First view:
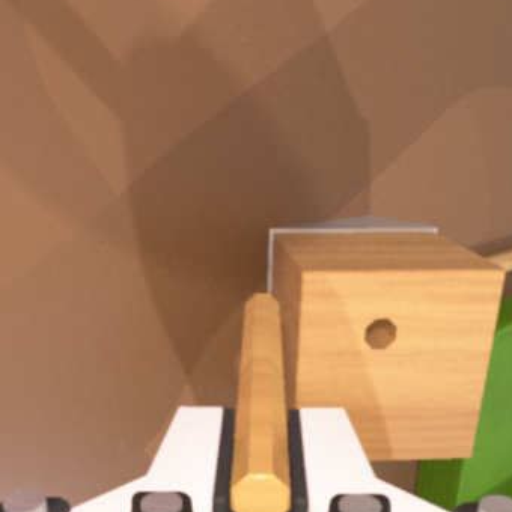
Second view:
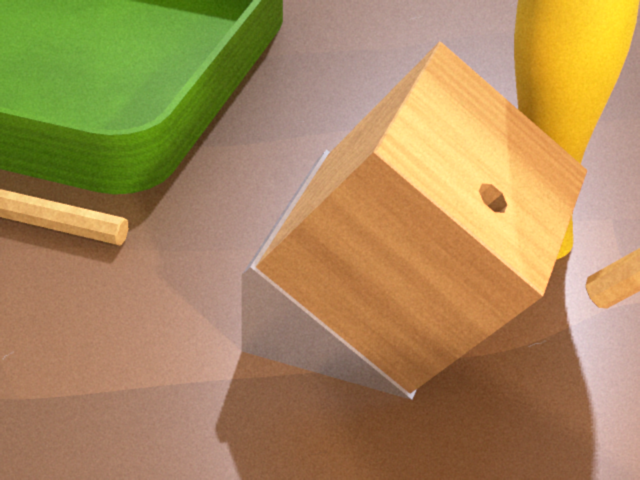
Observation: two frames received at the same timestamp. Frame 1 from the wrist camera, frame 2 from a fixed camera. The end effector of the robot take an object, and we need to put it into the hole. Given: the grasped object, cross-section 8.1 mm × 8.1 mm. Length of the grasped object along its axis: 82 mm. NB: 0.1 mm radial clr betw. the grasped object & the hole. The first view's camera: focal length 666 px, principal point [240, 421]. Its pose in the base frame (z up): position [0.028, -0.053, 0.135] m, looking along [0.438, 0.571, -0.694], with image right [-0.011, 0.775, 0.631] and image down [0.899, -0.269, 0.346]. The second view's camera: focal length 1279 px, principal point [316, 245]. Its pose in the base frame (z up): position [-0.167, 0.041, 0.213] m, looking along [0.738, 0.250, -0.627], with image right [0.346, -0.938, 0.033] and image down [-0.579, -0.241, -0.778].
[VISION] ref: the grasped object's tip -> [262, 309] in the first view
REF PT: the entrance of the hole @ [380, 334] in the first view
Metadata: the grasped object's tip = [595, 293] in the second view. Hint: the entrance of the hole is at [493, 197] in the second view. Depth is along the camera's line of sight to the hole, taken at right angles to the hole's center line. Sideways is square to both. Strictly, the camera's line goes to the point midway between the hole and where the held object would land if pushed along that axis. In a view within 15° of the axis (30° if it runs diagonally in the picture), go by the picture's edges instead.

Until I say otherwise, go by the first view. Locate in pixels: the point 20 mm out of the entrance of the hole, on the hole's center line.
[404, 361]

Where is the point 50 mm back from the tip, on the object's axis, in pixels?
[261, 399]

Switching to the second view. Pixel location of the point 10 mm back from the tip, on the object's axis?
[629, 275]

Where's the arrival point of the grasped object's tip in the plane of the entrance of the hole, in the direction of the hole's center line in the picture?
[583, 302]

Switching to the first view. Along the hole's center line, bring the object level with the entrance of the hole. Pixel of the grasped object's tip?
[260, 304]

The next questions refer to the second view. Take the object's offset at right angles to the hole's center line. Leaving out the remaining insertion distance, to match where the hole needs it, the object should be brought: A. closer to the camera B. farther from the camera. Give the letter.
A

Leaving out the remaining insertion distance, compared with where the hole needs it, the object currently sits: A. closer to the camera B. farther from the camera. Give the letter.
B

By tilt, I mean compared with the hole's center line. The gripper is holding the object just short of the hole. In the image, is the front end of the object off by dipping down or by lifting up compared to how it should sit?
up

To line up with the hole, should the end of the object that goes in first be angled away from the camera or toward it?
away

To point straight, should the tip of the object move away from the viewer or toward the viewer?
away

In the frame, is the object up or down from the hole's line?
It's down from the line in the frame.

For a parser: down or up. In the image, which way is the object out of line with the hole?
down

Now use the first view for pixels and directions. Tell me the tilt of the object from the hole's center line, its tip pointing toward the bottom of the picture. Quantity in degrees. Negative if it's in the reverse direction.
-2

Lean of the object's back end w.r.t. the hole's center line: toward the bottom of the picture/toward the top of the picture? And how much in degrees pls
Down, 2°
